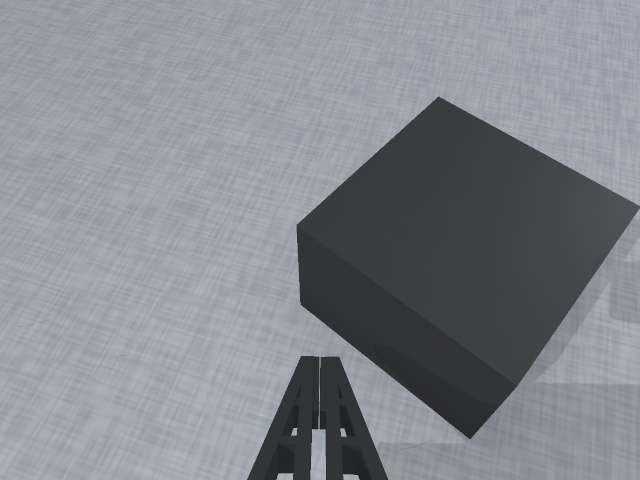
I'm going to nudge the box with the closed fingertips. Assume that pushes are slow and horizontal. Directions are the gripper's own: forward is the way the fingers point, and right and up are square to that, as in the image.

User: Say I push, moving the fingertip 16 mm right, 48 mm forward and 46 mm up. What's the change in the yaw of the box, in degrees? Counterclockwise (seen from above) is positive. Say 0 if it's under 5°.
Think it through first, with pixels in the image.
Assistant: The push goes from (319, 364) to (365, 194).
In the image, it goes mostly up.
The center of mass is at (453, 260). Projected to the push's height, it's at (467, 225).
The push's line passes left of the center of mass.
Pushing up, left of the center of mass, turns it clockwise.
Answer: -30

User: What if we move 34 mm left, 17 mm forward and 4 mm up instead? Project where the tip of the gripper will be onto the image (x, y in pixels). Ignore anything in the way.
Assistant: (217, 328)

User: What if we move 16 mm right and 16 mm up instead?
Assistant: (374, 314)

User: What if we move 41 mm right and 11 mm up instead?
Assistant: (459, 332)

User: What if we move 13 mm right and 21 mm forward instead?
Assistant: (358, 338)

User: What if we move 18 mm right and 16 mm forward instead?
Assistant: (375, 344)

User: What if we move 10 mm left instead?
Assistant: (287, 364)
